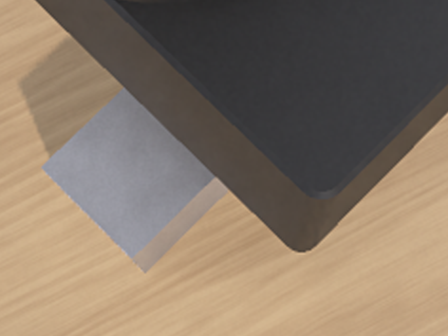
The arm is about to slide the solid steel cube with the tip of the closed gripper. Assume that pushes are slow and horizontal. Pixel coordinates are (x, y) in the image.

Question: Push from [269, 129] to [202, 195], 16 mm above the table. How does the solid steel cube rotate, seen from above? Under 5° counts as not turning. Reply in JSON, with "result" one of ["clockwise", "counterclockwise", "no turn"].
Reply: {"result": "clockwise"}
